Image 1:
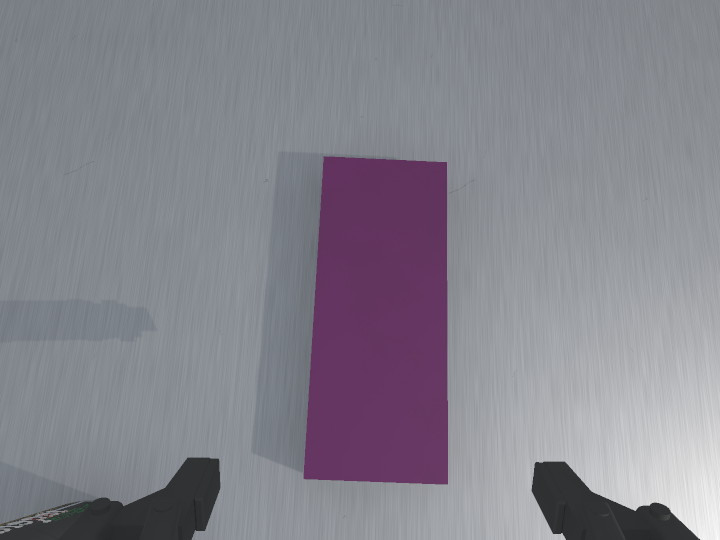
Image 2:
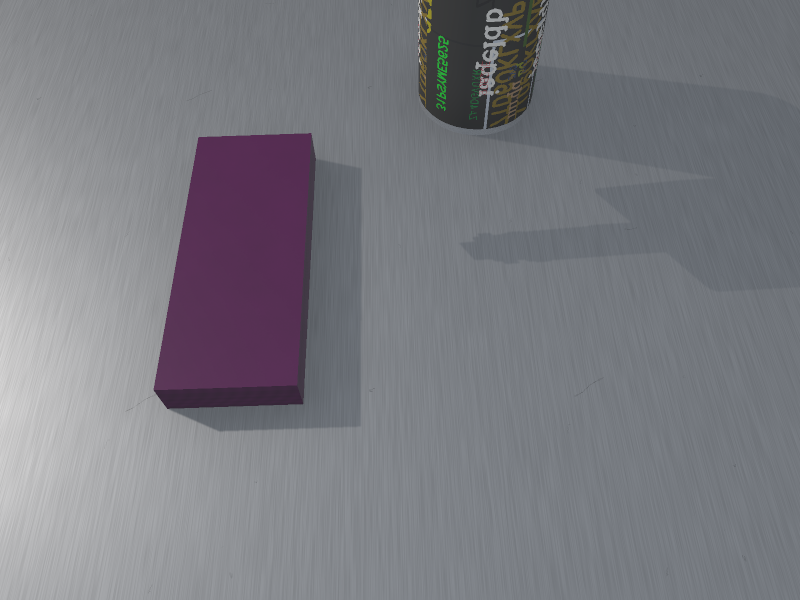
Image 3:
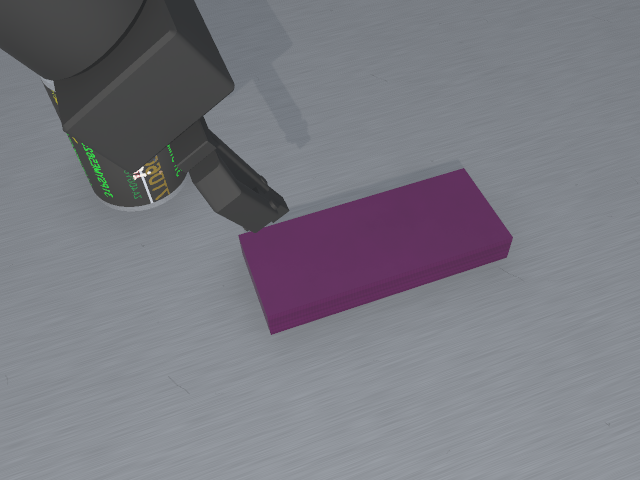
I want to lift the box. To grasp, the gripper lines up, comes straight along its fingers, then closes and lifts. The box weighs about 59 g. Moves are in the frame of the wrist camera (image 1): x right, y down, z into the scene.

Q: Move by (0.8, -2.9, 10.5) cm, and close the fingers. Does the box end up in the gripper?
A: No
